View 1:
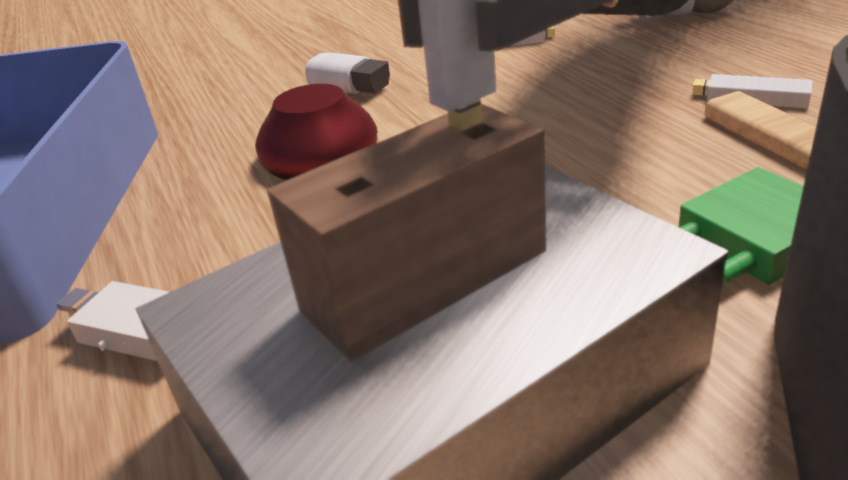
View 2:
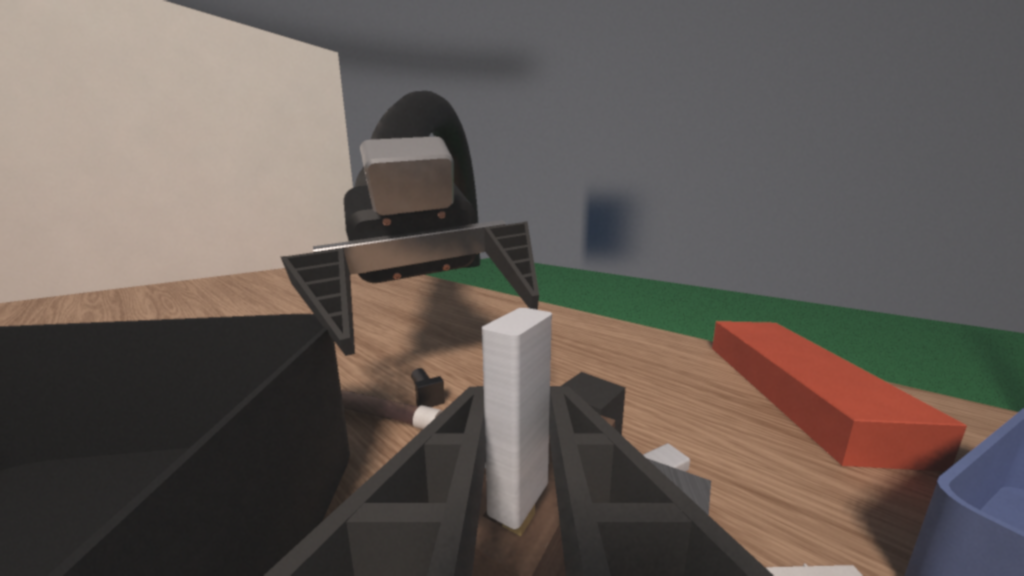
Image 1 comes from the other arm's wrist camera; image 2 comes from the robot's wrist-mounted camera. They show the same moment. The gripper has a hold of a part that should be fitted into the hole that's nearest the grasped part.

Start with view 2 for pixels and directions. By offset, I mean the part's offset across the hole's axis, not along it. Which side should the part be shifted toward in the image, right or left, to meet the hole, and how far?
Left, 4.1 mm

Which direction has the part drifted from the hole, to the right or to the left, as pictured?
It has drifted to the right.

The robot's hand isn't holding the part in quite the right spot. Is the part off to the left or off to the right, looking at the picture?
It's off to the right.

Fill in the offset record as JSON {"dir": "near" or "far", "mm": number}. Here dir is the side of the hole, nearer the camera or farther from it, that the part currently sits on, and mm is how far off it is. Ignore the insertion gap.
{"dir": "near", "mm": 3.1}

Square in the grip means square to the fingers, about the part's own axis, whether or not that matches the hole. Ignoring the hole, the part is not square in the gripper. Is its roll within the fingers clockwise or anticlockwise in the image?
Clockwise
